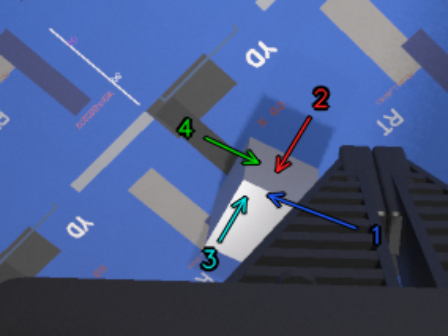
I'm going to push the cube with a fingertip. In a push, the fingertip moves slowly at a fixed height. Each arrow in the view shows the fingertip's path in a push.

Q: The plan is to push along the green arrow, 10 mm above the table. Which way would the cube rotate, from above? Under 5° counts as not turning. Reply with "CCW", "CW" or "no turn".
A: CW
